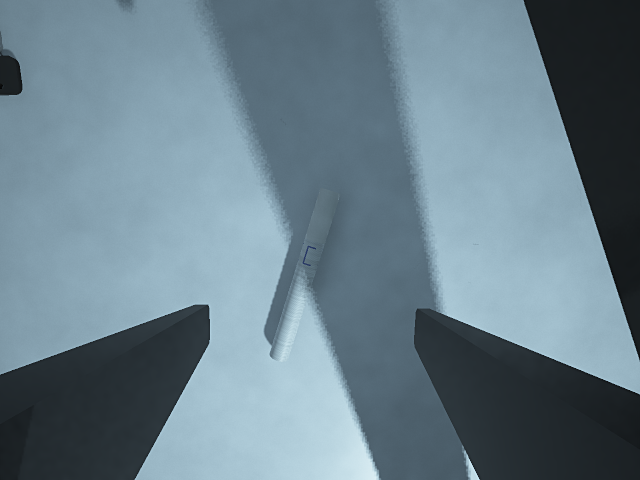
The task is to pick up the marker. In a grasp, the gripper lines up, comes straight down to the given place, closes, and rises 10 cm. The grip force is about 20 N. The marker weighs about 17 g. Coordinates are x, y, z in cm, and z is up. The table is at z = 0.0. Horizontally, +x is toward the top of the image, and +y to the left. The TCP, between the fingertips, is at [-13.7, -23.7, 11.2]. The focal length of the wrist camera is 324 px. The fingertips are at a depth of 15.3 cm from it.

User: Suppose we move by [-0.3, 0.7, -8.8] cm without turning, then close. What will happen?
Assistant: The fingers miss it, and close on air.

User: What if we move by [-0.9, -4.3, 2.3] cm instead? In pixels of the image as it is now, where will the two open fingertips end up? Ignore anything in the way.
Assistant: [298, 366] and [535, 369]

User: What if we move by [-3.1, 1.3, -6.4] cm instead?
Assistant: [222, 330] and [365, 333]

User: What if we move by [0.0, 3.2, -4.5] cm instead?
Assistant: [180, 294] and [340, 297]

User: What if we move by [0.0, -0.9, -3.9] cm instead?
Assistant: [246, 297] and [409, 300]
